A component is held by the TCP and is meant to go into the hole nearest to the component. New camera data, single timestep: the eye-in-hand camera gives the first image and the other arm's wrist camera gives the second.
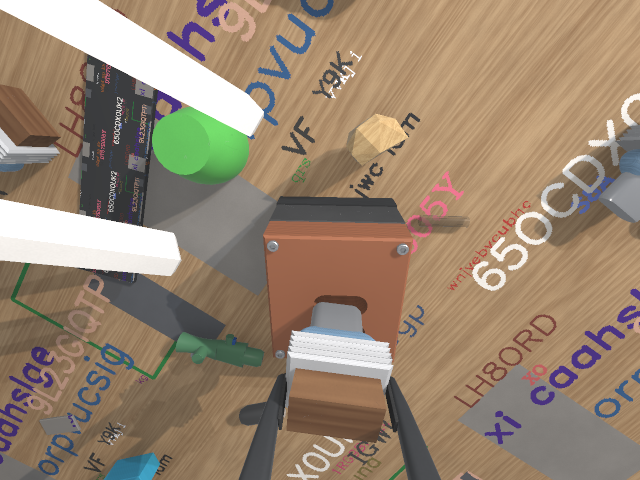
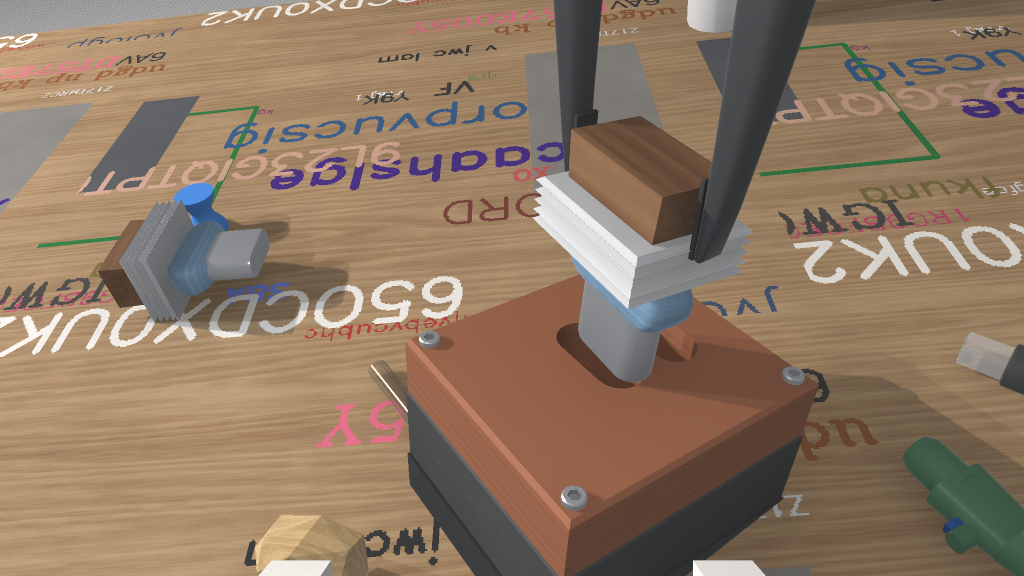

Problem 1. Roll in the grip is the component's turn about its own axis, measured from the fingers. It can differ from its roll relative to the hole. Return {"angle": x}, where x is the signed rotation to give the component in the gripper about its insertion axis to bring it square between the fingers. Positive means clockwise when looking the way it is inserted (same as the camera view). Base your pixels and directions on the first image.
{"angle": -5}

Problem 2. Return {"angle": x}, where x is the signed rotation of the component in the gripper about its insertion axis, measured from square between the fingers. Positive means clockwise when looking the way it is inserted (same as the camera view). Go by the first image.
{"angle": 5}

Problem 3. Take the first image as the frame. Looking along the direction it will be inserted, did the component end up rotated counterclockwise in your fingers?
No

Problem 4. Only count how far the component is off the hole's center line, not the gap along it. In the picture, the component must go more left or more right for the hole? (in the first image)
More right

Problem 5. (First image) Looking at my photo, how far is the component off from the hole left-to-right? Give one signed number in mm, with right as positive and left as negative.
-2.2 mm

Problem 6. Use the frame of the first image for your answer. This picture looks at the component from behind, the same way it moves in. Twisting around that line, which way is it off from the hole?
Clockwise.

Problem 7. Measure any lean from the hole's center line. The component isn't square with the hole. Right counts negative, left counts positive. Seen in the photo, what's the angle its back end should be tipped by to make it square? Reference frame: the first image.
-2°

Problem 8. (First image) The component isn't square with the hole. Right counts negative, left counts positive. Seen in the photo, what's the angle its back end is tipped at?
2°

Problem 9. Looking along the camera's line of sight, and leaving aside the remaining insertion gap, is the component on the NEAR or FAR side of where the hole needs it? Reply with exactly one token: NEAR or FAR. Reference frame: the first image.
FAR

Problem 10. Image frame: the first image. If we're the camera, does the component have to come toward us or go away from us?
toward us

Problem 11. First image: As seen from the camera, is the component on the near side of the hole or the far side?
far
